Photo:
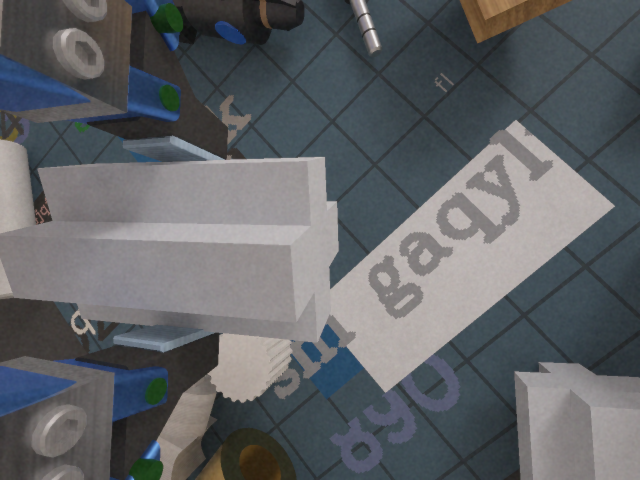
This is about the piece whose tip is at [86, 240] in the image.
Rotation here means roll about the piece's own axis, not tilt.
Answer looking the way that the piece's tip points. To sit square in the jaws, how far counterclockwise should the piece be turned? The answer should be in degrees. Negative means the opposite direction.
-19

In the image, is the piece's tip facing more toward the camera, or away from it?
Away

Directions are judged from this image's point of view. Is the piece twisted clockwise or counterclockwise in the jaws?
Counterclockwise

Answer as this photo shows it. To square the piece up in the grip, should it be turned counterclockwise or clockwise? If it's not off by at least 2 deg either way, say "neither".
Clockwise

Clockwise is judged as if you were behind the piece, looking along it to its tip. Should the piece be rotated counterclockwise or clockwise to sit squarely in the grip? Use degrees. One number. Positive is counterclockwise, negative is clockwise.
-19
